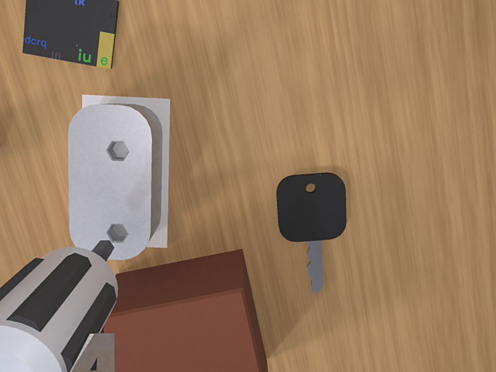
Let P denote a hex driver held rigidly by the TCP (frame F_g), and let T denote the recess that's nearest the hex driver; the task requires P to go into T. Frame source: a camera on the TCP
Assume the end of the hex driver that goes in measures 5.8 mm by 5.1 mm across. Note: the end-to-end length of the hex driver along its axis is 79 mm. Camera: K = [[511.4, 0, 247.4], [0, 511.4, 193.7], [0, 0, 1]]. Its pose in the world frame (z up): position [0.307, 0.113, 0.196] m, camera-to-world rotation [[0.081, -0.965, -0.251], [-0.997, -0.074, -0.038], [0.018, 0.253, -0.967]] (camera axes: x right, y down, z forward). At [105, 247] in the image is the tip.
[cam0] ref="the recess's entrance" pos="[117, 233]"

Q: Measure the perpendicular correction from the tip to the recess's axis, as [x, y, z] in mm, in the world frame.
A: [2.1, -1.4, -0.1]
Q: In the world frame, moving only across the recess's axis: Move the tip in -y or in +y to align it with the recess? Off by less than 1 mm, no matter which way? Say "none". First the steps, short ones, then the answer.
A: Move right ≈ 1.6 mm, along [0.08, -1.00, 0.00]
Move down in the image ≈ -2.0 mm, along [-0.99, -0.08, 0.07]
y: 1.6 × -1.0 + -2.0 × -0.08 = -1.4 mm
Final answer: -y
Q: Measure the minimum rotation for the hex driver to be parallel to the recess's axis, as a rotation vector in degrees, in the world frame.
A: [0, 2, 0]
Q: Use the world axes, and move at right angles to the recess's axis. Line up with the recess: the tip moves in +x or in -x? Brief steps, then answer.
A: Move right ≈ 1.6 mm, along [0.08, -1.00, 0.00]
Move down in the image ≈ -2.0 mm, along [-0.99, -0.08, 0.07]
x: 1.6 × 0.08 + -2.0 × -0.99 = 2.1 mm
Final answer: +x
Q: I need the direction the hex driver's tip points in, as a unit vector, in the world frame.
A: [-0.03, 0.00, -1.00]
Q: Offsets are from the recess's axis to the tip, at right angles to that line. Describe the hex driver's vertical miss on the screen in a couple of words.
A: Too far down
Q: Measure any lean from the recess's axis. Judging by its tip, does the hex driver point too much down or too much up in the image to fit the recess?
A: up
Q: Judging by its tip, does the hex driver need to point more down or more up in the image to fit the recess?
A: down
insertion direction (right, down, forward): [-0.02, -0.18, 0.98]
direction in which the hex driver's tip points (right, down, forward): [-0.02, -0.22, 0.98]
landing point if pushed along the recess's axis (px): [113, 238]
